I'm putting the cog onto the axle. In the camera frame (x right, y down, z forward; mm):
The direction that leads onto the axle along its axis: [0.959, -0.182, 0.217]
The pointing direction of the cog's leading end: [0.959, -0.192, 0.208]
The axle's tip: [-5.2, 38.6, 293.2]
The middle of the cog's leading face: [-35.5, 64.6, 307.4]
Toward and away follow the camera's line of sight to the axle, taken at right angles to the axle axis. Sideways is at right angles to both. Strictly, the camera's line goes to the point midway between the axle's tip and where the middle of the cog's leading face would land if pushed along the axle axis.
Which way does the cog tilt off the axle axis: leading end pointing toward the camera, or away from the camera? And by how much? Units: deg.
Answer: Toward, 1°

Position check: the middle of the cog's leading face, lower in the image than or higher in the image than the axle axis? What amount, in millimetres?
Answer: Lower, 16.4 mm

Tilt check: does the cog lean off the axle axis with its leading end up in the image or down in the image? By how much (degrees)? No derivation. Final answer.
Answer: Up, 1°

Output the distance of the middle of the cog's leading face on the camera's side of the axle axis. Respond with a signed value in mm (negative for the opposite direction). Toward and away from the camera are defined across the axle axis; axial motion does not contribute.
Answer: -24.1
